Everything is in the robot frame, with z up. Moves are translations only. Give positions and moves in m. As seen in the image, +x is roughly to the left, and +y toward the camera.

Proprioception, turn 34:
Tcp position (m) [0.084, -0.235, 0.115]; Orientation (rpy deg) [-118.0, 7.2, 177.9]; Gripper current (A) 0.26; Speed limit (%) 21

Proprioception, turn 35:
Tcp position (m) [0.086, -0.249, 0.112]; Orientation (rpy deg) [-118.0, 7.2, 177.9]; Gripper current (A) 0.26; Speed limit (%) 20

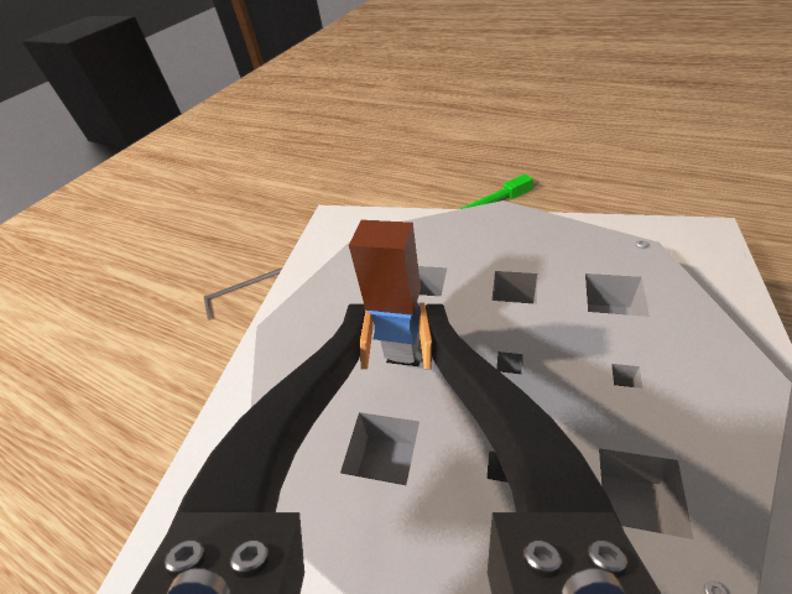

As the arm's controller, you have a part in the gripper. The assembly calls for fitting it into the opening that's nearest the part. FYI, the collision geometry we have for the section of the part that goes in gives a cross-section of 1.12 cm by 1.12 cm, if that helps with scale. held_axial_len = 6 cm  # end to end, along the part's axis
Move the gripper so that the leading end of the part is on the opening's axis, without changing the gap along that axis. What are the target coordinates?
[0.085, -0.252, 0.112]

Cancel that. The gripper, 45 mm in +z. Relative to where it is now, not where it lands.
[0.000, 0.000, 0.045]

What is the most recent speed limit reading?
20%
